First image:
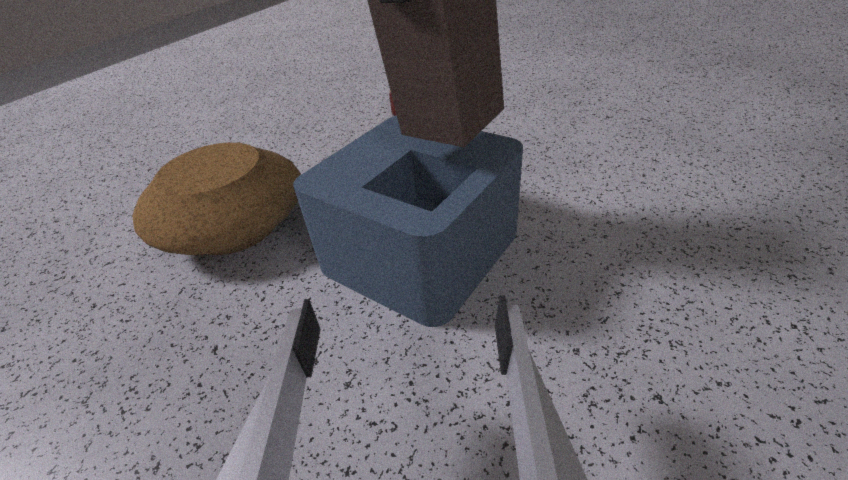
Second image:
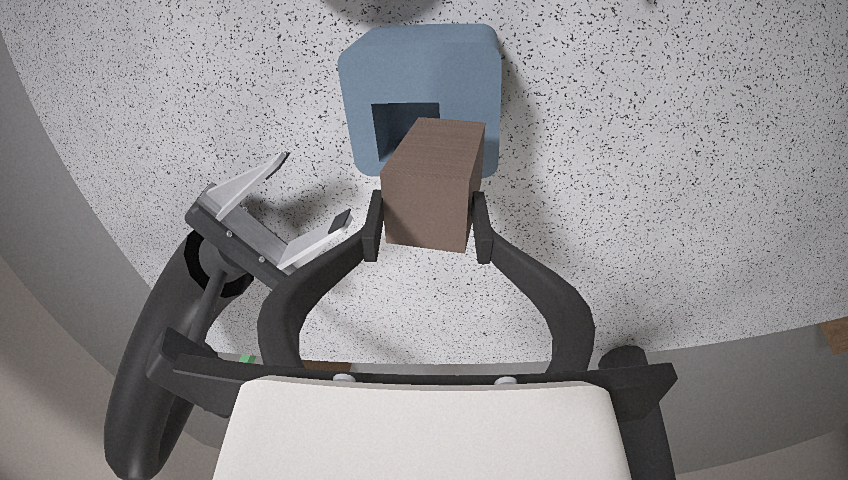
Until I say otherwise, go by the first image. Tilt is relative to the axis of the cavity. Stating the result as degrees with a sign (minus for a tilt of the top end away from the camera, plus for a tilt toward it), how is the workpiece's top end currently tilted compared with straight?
+2°
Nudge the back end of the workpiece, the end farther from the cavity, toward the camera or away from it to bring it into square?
Away from it
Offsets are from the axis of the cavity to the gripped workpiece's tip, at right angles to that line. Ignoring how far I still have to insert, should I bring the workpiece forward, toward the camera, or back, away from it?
I should bring it forward.
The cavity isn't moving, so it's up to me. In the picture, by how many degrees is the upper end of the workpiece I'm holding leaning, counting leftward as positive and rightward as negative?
7°
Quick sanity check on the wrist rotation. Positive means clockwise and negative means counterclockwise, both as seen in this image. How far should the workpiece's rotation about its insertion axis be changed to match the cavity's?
-2°
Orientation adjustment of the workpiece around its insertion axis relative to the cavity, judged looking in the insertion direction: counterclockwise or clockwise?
counterclockwise
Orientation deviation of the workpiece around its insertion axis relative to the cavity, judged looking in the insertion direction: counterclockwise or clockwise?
clockwise
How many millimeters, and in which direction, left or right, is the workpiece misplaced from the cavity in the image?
16.0 mm, right
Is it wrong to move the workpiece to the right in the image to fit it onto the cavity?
Yes
